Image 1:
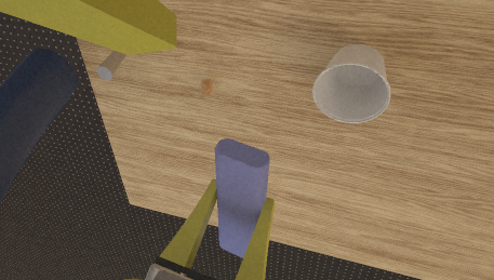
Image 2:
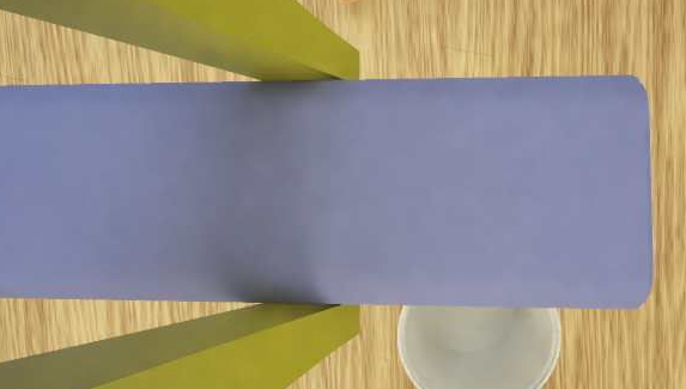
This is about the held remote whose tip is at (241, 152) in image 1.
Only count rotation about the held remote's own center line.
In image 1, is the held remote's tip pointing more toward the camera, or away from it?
Toward
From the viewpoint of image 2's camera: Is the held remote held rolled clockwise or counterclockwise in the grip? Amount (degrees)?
4° counterclockwise
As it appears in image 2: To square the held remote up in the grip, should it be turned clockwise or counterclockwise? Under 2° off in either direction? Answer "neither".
Clockwise
